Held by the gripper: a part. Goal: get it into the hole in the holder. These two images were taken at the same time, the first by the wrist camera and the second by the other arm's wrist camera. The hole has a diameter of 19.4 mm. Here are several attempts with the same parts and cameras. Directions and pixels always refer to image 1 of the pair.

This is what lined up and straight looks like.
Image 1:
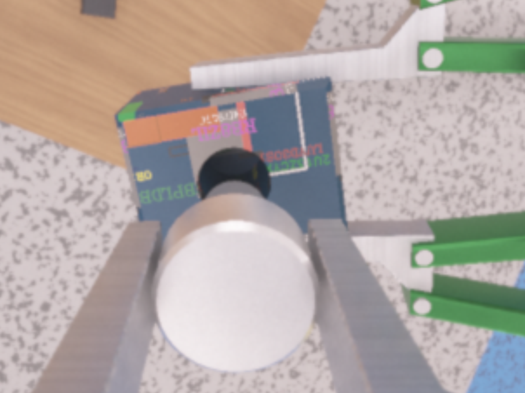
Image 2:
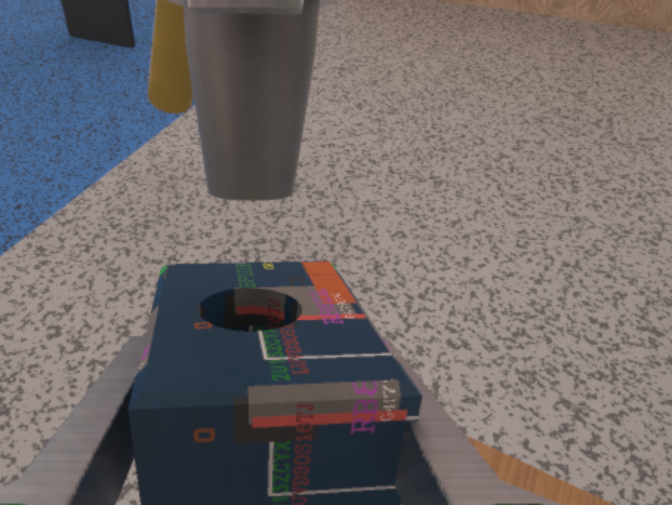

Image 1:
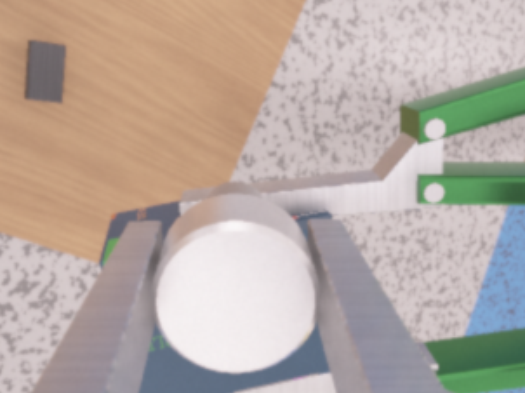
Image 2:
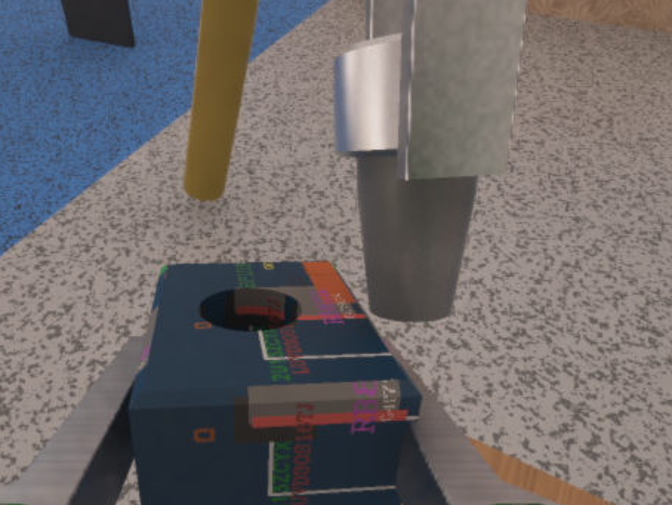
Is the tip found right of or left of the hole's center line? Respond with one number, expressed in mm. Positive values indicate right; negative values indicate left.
+9
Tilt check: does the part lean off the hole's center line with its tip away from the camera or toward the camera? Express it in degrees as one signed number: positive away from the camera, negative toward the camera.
-2
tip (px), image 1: [234, 211]
